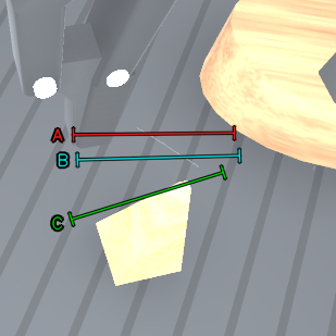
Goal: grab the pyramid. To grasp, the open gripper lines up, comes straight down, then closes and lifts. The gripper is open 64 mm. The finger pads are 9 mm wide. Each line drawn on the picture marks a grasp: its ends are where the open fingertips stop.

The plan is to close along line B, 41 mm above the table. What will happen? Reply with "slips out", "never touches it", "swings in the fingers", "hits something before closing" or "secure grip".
never touches it
